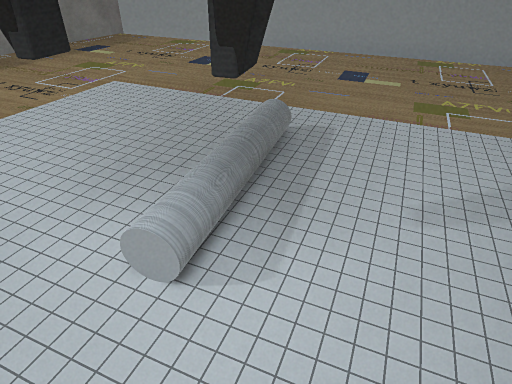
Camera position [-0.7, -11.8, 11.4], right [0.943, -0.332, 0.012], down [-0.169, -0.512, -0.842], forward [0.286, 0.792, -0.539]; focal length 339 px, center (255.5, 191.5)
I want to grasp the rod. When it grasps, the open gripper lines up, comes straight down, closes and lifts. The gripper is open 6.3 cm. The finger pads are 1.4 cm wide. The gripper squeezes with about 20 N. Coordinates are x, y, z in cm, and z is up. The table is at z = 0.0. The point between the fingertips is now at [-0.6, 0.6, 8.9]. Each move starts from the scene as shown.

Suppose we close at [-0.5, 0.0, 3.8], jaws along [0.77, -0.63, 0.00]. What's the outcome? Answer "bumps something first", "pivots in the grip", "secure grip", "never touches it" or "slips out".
never touches it

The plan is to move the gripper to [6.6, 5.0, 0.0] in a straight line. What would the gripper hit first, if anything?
The rod

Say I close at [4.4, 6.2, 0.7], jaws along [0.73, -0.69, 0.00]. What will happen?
It's held firmly, and lifts cleanly.
